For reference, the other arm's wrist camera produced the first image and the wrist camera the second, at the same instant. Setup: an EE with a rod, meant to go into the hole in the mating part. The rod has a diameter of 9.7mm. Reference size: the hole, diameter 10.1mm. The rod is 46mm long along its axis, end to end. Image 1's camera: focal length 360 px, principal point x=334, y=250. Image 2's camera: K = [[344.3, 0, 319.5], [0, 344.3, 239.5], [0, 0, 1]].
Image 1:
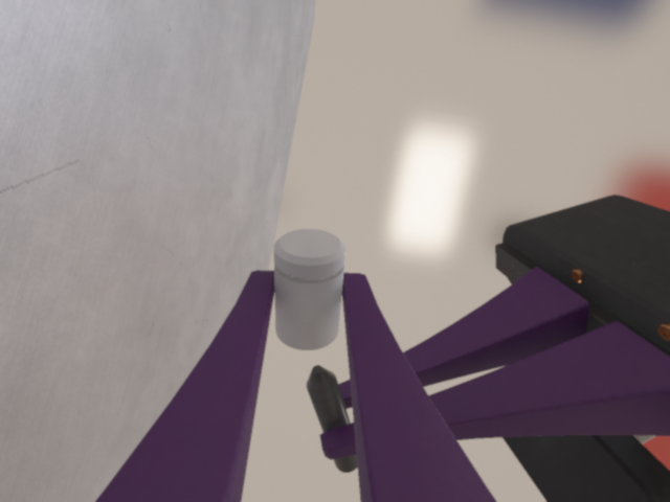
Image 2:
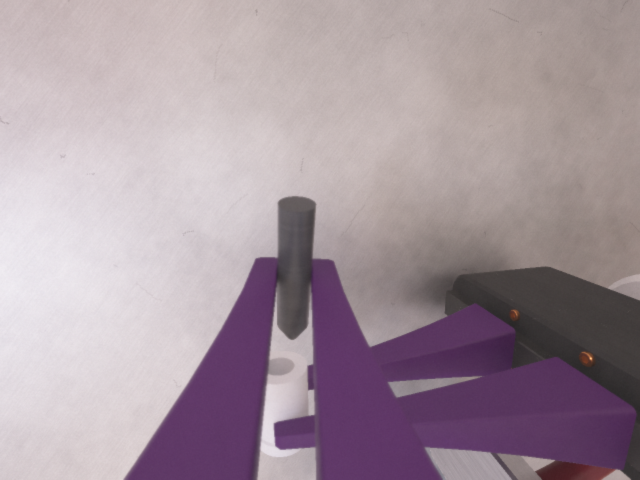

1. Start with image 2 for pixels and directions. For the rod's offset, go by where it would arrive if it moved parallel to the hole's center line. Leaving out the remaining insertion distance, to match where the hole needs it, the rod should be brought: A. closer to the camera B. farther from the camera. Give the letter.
B
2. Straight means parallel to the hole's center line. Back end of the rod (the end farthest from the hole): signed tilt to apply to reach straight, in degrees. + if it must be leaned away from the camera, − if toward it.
16°
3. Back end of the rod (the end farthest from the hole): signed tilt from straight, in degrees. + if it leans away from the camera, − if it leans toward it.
-16°
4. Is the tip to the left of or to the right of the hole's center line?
right
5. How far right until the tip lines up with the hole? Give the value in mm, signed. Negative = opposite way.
-5
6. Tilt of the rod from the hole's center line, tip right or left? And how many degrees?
left, 3°
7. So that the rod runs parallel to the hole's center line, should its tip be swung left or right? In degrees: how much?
right, 3°
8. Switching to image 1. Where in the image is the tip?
x=316, y=368
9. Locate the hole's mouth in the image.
x=307, y=327
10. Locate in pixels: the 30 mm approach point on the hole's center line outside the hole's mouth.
x=305, y=395
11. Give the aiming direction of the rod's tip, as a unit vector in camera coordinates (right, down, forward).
[-0.22, -0.86, -0.46]
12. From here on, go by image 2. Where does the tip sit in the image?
x=292, y=336
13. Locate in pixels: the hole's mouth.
x=279, y=366
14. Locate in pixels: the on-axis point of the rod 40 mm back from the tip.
x=296, y=224
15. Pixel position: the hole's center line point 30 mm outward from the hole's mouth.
x=274, y=281
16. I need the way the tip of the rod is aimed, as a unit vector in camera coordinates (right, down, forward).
[-0.07, 0.87, 0.49]
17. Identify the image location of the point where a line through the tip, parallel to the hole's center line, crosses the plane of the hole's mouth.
x=293, y=370
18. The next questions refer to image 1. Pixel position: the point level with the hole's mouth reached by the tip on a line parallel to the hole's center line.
x=318, y=338
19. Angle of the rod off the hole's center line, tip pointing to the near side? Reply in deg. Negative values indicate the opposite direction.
-1
